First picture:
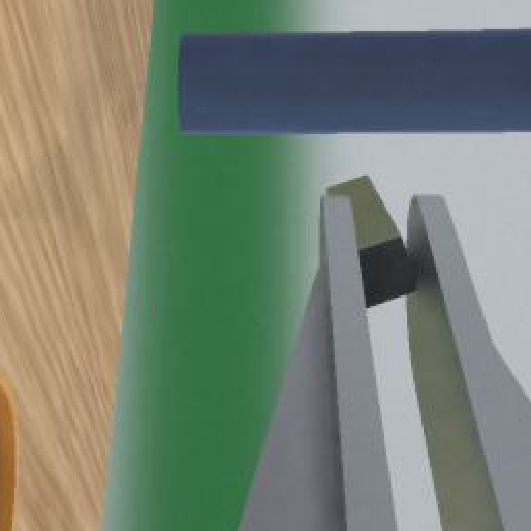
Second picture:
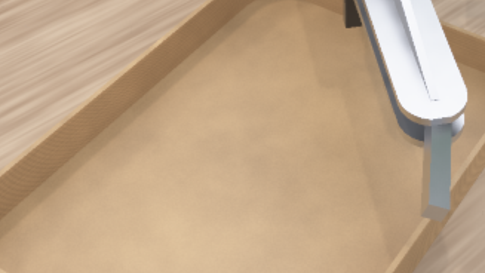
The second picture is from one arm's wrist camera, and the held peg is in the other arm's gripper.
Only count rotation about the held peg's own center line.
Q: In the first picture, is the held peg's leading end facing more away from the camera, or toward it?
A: Away

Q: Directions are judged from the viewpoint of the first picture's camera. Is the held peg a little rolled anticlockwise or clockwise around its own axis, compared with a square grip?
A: Anticlockwise
